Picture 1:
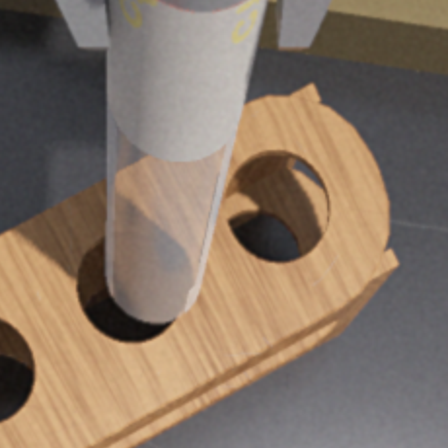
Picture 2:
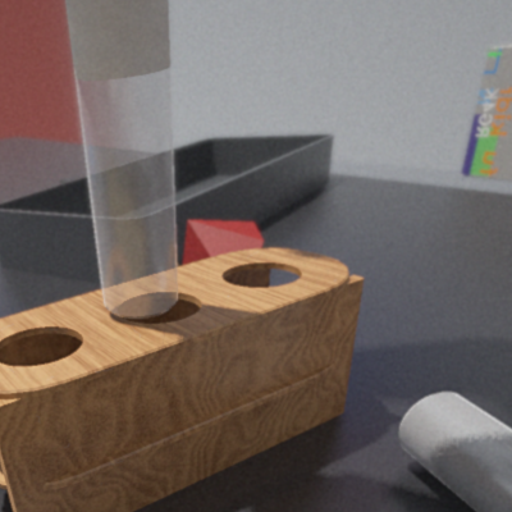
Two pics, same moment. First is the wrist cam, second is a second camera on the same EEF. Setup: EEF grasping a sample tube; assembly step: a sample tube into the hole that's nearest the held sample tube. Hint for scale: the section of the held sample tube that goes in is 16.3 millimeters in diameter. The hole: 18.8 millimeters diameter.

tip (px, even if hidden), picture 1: [153, 277]
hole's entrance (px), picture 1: [130, 287]
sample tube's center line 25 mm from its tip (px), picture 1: [164, 187]
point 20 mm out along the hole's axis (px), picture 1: [134, 235]
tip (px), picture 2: [141, 302]
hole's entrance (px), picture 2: [159, 306]
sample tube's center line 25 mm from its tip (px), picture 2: [131, 183]
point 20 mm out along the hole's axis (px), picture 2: [153, 213]
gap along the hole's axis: 1.8 mm
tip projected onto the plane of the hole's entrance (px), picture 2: [141, 310]
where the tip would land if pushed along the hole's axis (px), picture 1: [153, 282]
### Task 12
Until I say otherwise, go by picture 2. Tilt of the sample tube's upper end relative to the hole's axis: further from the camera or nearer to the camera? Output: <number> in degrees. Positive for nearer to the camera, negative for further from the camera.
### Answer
6
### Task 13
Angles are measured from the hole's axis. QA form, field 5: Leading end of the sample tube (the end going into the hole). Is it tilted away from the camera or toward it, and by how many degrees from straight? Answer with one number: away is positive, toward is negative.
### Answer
6°
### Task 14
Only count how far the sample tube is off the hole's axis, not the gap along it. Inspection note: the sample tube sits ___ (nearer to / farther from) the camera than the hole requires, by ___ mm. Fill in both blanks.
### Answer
Nearer to, 1.2 mm
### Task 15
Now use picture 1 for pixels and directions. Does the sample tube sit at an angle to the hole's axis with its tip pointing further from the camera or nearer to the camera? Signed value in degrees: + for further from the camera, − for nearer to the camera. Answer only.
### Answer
-6
